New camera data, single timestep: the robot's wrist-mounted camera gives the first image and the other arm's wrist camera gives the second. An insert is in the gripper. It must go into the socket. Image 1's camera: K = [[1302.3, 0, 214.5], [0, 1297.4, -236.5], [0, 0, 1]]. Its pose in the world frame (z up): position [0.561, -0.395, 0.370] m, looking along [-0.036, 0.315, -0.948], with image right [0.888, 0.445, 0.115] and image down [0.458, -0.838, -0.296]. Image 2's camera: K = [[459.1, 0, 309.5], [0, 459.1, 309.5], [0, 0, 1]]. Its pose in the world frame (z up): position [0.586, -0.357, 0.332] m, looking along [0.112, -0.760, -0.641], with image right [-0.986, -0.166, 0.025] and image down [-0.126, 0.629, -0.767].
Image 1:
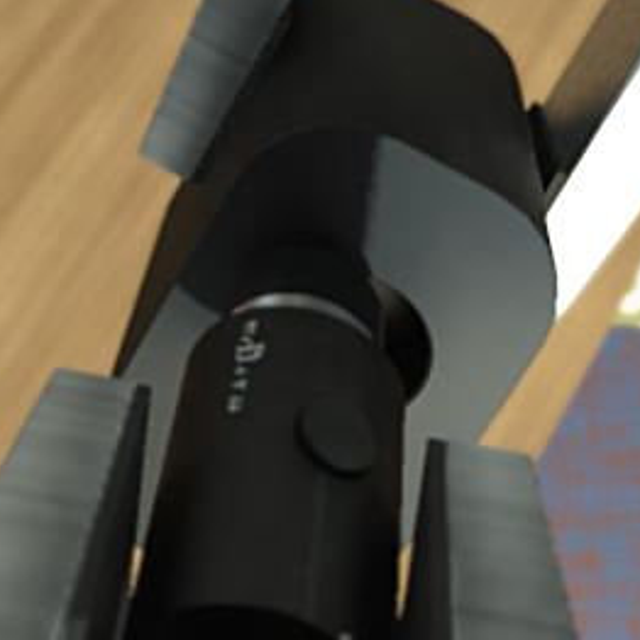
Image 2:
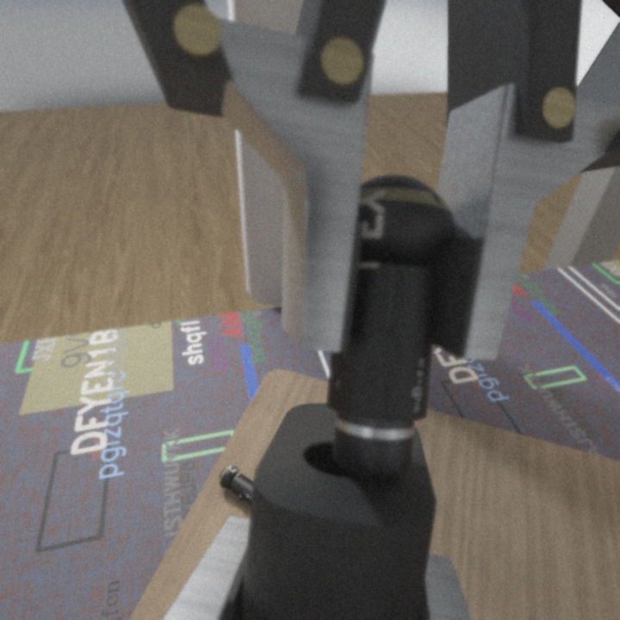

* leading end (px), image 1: (304, 308)
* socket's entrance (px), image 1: (348, 348)
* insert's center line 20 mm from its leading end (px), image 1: (271, 558)
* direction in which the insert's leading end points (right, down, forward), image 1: [0.16, -0.33, 0.93]
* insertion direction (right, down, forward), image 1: [0.14, -0.20, 0.97]
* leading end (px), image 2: (371, 462)
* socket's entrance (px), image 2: (341, 457)
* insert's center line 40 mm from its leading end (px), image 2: (393, 192)
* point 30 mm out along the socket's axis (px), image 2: (366, 262)
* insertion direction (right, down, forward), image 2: [-0.11, 0.98, 0.14]
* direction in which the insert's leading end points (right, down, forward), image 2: [-0.08, 1.00, 0.00]
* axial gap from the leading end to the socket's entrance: 0.9 mm
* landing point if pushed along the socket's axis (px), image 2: (370, 468)
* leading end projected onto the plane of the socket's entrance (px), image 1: (305, 300)
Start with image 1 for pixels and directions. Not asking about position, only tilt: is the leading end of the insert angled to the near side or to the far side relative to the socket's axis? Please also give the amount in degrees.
near side, 8°
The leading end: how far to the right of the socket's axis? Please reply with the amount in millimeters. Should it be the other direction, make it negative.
-3.4
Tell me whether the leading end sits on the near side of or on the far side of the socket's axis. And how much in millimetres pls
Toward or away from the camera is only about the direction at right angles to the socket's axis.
near side, 3.4 mm
